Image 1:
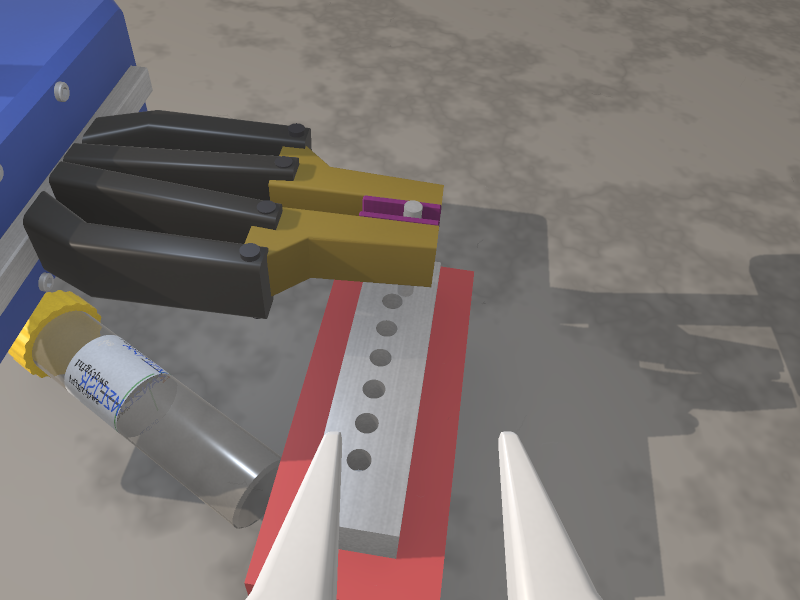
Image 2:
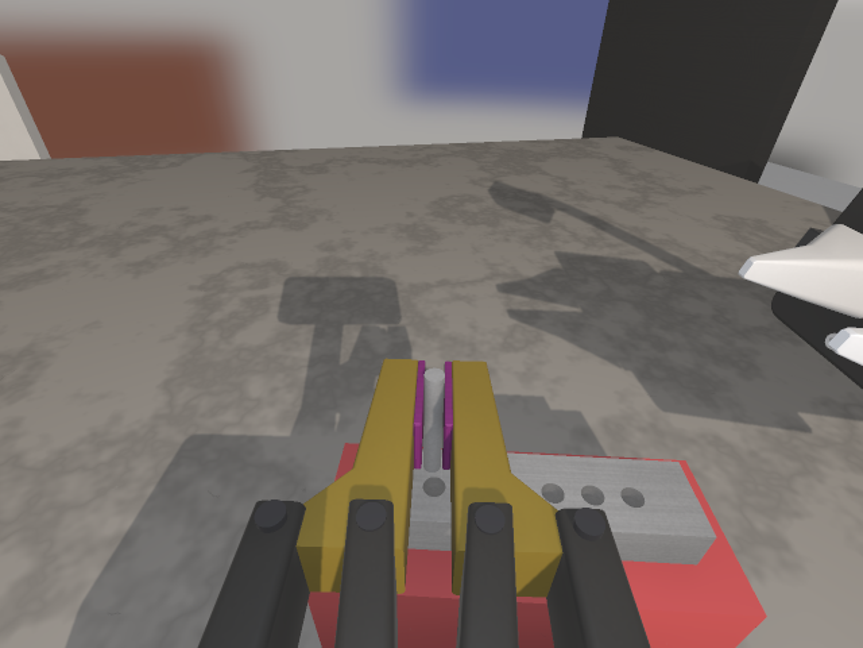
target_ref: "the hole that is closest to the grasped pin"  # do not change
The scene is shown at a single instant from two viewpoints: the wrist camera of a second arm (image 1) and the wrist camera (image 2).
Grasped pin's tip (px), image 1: (405, 290)
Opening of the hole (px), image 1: (392, 301)
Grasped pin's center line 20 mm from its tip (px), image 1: (410, 238)
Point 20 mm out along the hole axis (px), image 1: (396, 250)
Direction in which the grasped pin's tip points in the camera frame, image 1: [-0.06, 0.67, 0.74]
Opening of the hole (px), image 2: (434, 486)
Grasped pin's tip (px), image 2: (432, 465)
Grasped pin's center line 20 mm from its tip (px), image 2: (433, 409)
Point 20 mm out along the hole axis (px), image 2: (436, 433)
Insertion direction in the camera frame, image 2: [-0.03, 0.83, 0.56]
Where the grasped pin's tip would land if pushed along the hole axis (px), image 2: (431, 475)
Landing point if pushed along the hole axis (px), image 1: (404, 300)
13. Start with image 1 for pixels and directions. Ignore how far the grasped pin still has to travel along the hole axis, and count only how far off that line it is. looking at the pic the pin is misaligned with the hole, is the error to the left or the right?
to the right
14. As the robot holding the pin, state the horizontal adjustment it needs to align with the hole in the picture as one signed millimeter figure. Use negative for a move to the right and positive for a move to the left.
+3.4 mm
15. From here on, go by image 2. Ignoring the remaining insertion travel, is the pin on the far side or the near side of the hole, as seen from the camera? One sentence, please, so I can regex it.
It is on the far side.
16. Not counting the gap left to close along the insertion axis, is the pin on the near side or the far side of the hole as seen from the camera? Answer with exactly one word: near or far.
far
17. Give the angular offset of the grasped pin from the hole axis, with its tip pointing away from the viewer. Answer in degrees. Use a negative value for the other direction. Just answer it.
0
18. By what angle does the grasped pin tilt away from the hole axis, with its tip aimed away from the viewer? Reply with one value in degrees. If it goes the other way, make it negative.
0
